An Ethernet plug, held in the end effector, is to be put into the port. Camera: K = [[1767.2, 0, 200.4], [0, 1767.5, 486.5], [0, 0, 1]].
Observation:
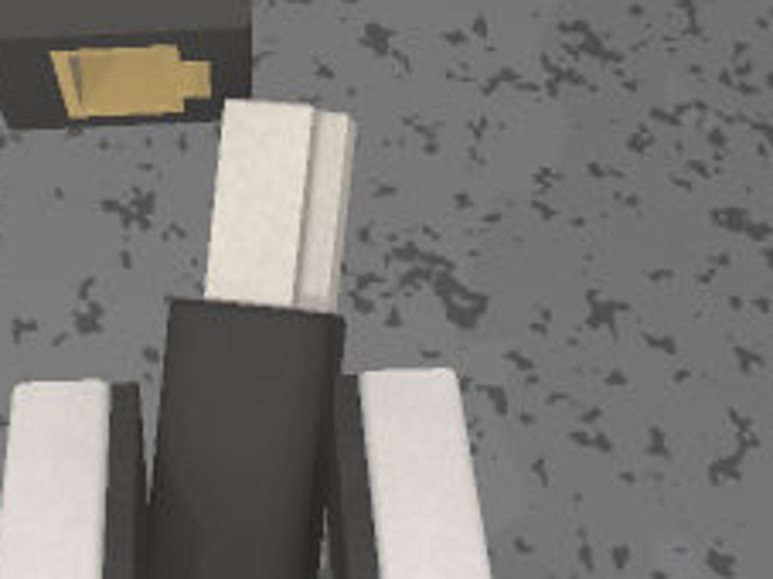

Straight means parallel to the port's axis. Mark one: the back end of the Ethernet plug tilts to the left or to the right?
left
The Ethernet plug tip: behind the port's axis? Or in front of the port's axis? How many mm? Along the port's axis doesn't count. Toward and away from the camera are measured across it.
Behind, 2.3 mm
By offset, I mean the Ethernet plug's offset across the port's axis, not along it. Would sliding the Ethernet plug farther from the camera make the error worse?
Yes
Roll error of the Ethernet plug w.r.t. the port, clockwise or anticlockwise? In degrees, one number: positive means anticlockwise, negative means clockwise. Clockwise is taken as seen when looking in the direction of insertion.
10
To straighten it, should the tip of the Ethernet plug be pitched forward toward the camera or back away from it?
The tip should be pitched back away from the camera.
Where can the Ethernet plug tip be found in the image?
[282, 111]
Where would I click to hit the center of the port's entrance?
[120, 83]
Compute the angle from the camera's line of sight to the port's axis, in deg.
70°
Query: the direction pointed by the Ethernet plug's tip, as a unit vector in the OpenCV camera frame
[0.10, -0.99, -0.10]
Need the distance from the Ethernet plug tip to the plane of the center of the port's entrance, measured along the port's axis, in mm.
1.9 mm
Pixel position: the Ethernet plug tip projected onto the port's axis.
[121, 107]
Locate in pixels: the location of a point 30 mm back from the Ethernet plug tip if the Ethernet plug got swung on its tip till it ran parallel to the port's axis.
[299, 499]
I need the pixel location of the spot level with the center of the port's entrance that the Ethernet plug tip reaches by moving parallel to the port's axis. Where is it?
[280, 87]
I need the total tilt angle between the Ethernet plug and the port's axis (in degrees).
15°
